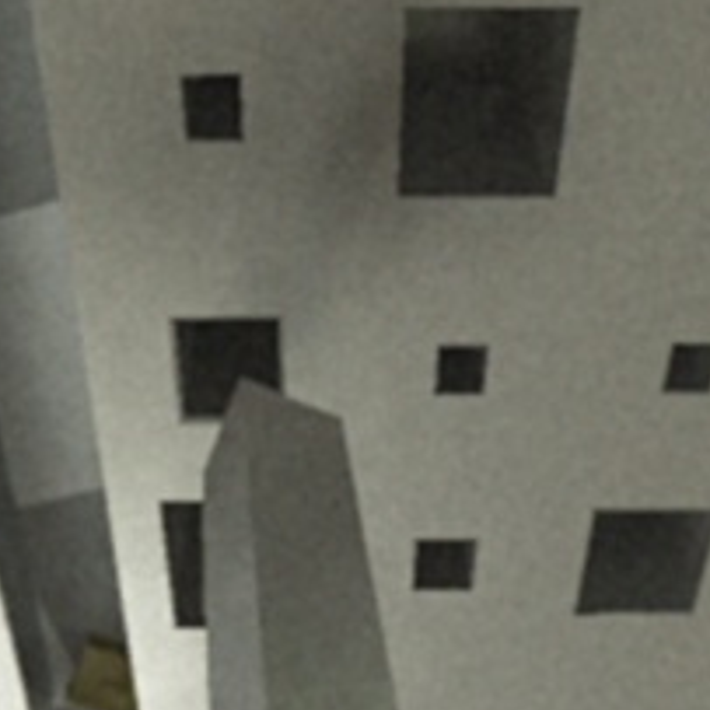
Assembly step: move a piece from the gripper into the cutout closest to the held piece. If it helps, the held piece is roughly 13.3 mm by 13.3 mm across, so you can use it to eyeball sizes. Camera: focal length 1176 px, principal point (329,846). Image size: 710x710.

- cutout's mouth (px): (229,371)
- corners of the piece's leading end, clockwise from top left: (240,377), (341,417), (298,507), (202,472)
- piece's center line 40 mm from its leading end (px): (291,642)
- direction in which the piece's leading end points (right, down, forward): [-0.09, -0.73, 0.68]
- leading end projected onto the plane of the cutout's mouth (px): (273,373)
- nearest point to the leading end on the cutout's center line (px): (223,444)

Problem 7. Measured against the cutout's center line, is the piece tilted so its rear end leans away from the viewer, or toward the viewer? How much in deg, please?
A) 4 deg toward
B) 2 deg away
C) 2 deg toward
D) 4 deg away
C

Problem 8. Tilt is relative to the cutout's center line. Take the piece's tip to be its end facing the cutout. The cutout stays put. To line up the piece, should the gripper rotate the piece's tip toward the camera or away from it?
Rotate the tip 2° toward the camera.

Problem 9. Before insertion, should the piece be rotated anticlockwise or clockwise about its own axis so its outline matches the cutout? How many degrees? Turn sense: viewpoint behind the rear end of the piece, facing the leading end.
anticlockwise, 25 deg

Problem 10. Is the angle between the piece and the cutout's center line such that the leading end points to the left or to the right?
left

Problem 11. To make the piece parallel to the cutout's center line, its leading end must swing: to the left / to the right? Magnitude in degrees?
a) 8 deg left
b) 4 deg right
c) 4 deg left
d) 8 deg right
b

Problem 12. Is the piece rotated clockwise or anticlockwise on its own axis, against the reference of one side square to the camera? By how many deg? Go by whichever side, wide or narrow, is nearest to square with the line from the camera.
clockwise, 28 deg
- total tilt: 4 deg
